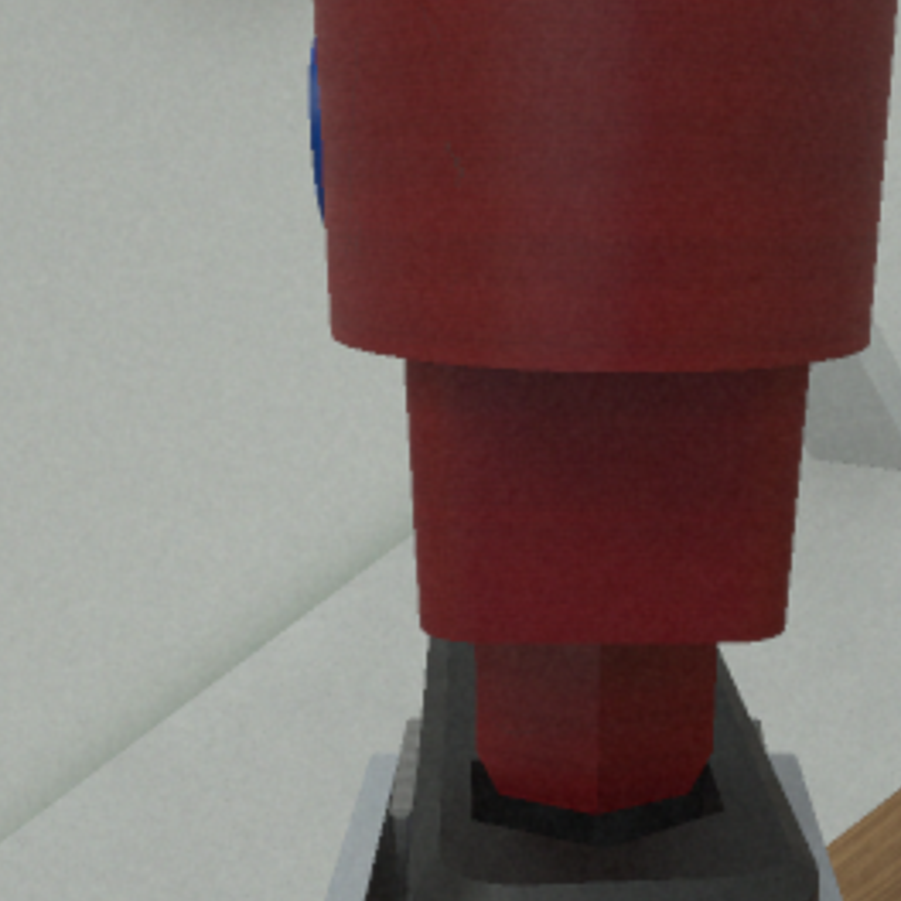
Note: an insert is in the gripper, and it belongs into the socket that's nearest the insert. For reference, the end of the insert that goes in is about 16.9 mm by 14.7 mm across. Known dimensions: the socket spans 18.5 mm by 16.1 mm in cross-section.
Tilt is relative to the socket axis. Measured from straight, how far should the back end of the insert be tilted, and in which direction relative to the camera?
2.9°, toward the camera
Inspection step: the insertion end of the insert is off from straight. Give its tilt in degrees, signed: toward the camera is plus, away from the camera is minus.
2.9°
